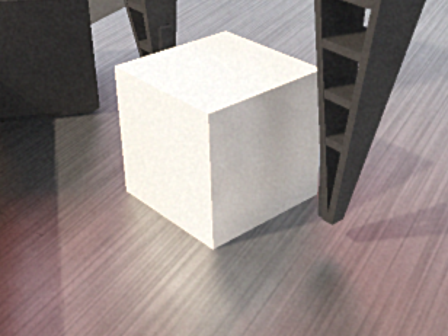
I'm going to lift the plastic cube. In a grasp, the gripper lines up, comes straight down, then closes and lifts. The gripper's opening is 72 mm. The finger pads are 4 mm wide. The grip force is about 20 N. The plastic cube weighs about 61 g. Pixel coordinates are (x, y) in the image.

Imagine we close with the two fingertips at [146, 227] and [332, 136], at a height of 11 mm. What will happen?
It's held firmly, and lifts cleanly.
